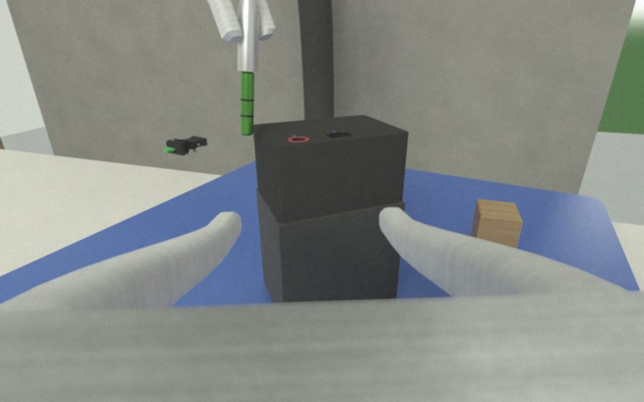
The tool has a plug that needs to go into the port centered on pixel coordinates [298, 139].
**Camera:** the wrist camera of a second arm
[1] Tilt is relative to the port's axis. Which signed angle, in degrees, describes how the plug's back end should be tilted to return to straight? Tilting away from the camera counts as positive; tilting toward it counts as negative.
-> -4°

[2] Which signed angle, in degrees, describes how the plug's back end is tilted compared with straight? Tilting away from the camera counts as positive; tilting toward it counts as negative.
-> +4°

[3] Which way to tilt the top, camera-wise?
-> Toward the camera.

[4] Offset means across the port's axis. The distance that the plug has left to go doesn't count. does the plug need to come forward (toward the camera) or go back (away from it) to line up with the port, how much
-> forward, 11 mm

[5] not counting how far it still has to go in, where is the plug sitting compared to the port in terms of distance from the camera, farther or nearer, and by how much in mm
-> farther, 11 mm

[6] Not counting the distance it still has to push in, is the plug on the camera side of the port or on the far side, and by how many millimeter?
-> On the far side, 11 mm.

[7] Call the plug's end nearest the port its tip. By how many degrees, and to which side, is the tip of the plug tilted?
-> 5° to the left

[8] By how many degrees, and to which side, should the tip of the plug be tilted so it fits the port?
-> 5° to the right

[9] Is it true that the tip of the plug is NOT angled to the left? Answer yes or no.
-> no

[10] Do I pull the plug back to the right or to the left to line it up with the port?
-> right

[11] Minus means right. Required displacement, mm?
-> -25 mm

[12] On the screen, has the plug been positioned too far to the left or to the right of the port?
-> It has been positioned too far to the left.
